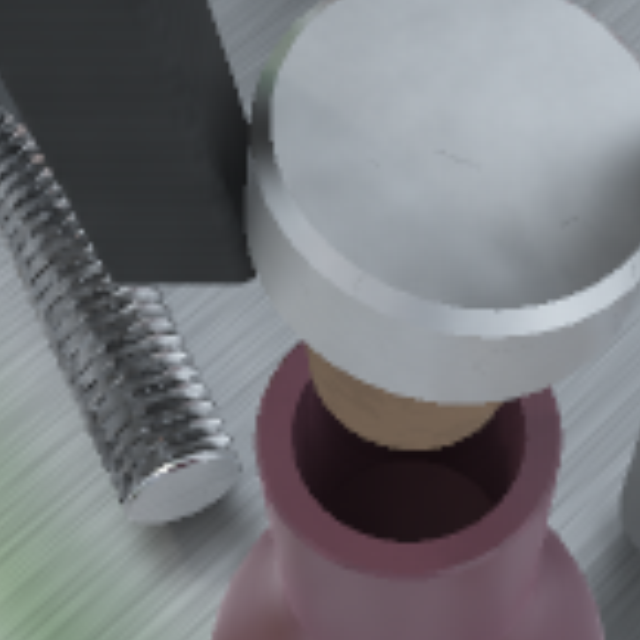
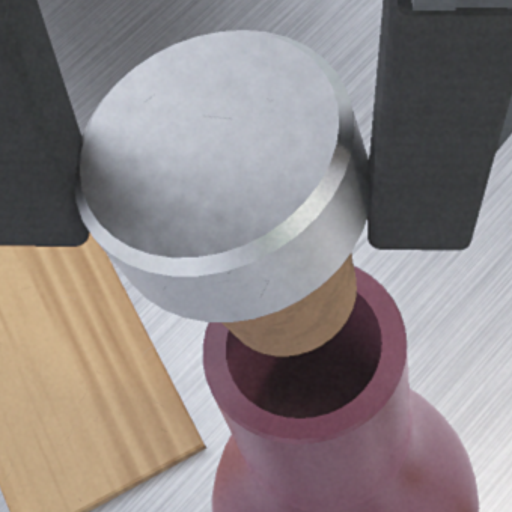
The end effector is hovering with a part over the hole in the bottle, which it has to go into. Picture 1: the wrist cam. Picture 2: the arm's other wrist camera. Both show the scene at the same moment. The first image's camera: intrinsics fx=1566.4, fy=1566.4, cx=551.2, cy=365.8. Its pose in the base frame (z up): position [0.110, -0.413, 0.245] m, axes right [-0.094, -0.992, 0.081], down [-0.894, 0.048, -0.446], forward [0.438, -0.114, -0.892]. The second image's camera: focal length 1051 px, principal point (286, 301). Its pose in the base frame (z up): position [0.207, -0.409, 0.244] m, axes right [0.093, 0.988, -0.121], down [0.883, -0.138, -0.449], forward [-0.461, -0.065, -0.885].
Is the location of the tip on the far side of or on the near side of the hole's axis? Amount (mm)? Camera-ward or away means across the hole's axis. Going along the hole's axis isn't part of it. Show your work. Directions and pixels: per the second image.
The second image: tip at (289, 293), hole at (303, 344)
The first image: tip at (410, 356), hole at (409, 431)
Let g be the gap along the axis, d the offset away from the second image's camera, and s the offset to the right in the second image
s ≈ 0.0 mm
In the second image it looks 5.3 mm out along the axis: 0.43 g + 0.9 d = 5.3
In the first image it looks 5.1 mm out along the axis: 0.41 g - 0.9 d - 0.17 s = 5.1
Solving: g = 12.4 mm, d = 0.0 mm
Answer: 0.0 mm
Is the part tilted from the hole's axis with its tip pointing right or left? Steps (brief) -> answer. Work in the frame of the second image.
Tip at (289, 293)
20 mm back along its center line: (231, 186)
If it were straight, that would be at (261, 184)
The difference has a component of 29.2 px left
At about 11.94 px/mm, that's 29.2 / 11.94 = 2.4 mm
Its tail end leans asin(2.4 / 20) = 7° that way, so its tip points right
Answer: Right
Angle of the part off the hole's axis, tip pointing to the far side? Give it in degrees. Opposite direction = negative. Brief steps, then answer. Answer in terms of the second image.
Tip at (289, 293)
20 mm back along its center line: (231, 186)
If it were straight, that would be at (261, 184)
The difference has a component of 6.3 px to the far side
At about 9.92 px/mm, that's 6.3 / 9.92 = 0.6 mm
Its tail end leans asin(0.6 / 20) = 2° that way, so its tip points to the near side
Answer: -2
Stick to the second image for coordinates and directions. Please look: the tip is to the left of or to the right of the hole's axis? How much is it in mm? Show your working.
Tip at (289, 293), hole at (303, 344)
Gap along the axis ≈ 12.4 mm
Pushed straight in, it lands at (302, 344)
Its miss has a component of 0.3 px left
Scale that way ≈ 9.02 px/mm
Offset = 0.3 / 9.02 = 0.0 mm
Answer: 0.0 mm
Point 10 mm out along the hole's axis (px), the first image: (409, 372)
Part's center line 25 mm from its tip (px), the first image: (469, 151)
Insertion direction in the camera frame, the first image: [-0.08, 0.45, 0.89]
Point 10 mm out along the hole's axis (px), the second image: (292, 304)
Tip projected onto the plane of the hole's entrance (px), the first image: (410, 431)
